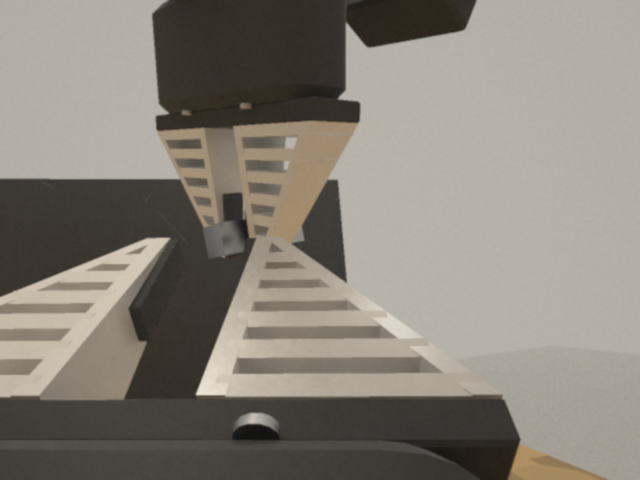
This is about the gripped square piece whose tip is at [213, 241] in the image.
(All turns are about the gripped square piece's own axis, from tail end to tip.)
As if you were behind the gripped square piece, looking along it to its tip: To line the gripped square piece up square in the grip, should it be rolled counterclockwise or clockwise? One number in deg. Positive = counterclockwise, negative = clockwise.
17
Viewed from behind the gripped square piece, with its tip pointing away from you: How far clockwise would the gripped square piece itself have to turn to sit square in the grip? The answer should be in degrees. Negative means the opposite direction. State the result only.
-17
